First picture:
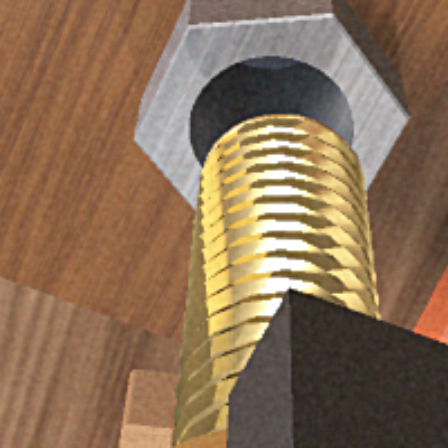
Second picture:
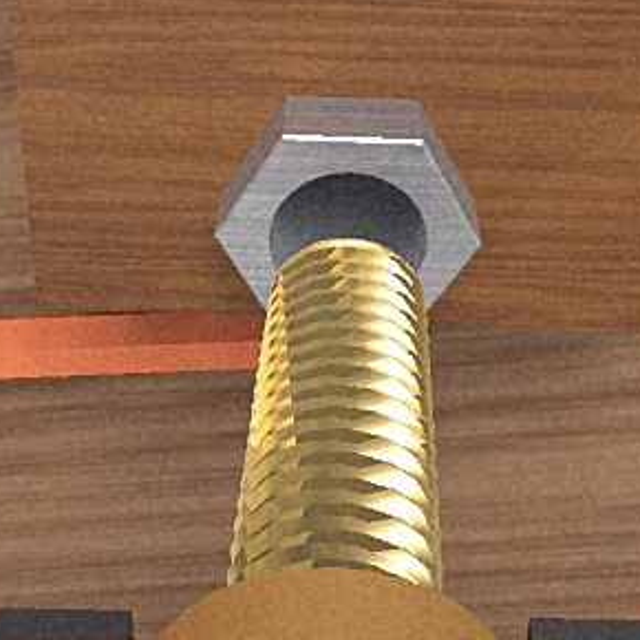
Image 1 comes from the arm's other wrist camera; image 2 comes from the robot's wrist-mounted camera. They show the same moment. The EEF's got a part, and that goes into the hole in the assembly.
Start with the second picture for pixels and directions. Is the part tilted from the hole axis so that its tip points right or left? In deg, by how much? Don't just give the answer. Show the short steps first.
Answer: Tip at (347, 300)
30 mm back along its center line: (340, 473)
If it were straight, that would be at (345, 473)
The difference has a component of 5.3 px left
At about 9.77 px/mm, that's 5.3 / 9.77 = 0.5 mm
Its rear end leans asin(0.5 / 30) = 1° that way, so its tip points right
=> right, 1°
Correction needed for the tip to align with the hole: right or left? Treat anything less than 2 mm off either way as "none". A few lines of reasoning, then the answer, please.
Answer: Tip at (347, 300), hole at (348, 241)
Gap along the axis ≈ 11.5 mm
Pushed straight in, it lands at (347, 250)
Its miss has a component of 0.2 px left
Scale that way ≈ 7.47 px/mm
Offset = 0.2 / 7.47 = 0.0 mm
=> none
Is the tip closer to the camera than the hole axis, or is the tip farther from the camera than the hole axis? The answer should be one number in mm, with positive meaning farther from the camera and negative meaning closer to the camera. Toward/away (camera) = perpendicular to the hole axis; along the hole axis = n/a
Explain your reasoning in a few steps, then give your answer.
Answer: The second picture: tip at (347, 300), hole at (348, 241)
The first picture: tip at (281, 181), hole at (271, 130)
Let g be the gap along the axis, d the offset away from the second picture's camera, and s the offset to the right in the second picture
s ≈ 0.0 mm
In the second picture it looks 7.3 mm out along the axis: 0.54 g + 0.84 d = 7.3
In the first picture it looks 1.2 mm across the axis (right is positive): 0.92 d + 0.4 s = 1.2
Solving: g = 11.5 mm, d = 1.3 mm
=> 1.3
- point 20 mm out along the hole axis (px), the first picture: (271, 217)
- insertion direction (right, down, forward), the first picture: [0.00, -0.44, 0.90]
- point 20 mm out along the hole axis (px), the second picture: (347, 334)
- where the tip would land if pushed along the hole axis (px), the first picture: (280, 134)
